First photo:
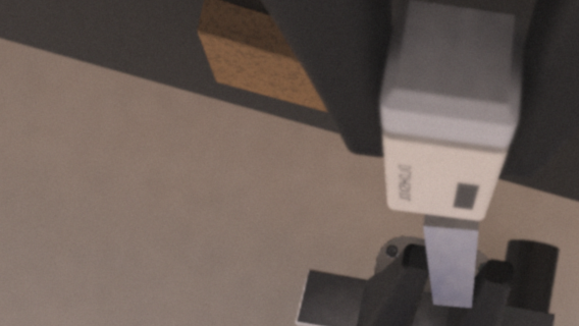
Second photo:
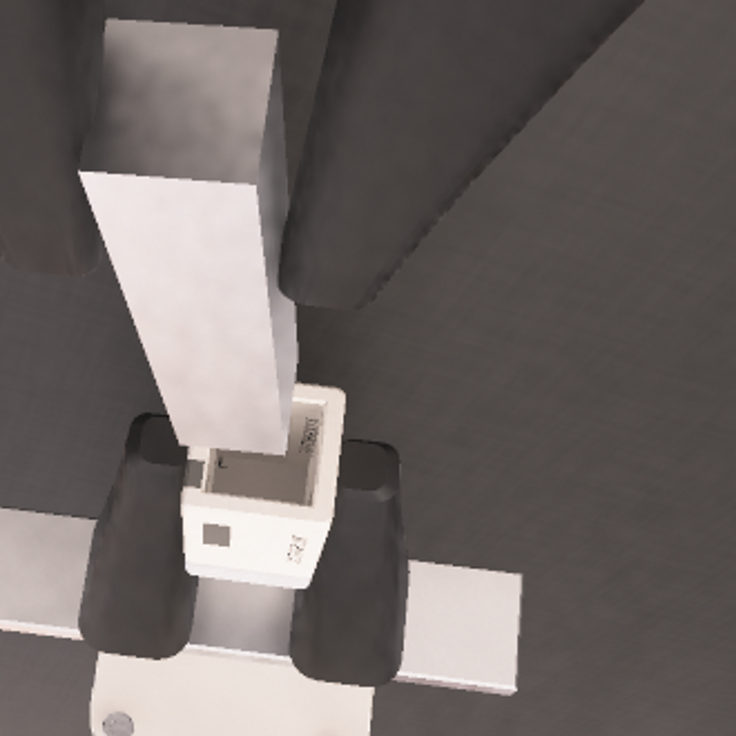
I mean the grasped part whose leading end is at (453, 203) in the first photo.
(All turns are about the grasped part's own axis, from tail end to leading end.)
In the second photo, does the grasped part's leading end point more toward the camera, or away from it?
Away
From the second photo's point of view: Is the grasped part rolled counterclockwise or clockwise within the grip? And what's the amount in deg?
Clockwise, 2°
